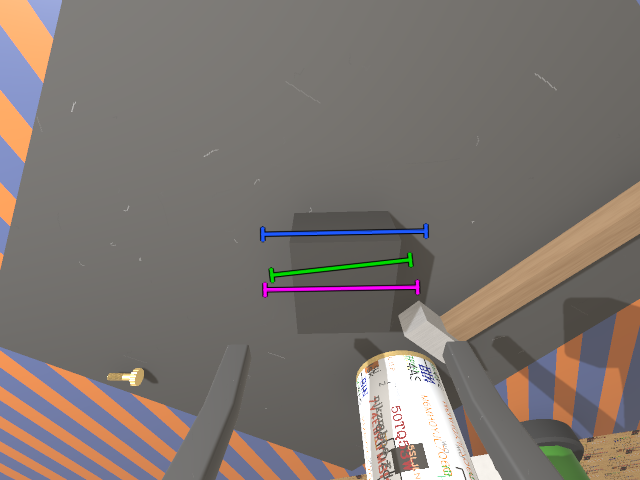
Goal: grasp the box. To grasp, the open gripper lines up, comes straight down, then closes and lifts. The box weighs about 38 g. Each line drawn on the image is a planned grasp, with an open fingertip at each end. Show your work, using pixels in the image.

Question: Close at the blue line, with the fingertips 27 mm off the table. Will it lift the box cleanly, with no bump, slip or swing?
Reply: Open fingertips: (262, 234) and (426, 231)
Way in: clear.
The fingers overlap it by 9 mm from their tips.
Width at the pads: 59 mm
Once gripped, the pads press on it head-on.
Weight: about 38 g
Center of mass: (342, 273), 34 mm horizontally from the middle of where it's gripped
The pads can hold that.
Answer: Yes
